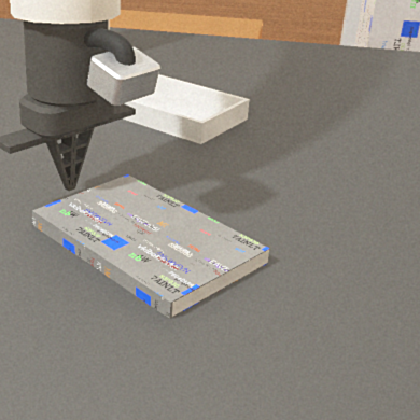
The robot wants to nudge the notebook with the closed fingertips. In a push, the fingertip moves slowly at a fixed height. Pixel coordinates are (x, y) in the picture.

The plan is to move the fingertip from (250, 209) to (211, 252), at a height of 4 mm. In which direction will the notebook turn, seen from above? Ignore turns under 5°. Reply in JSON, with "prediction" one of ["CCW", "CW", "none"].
{"prediction": "CW"}
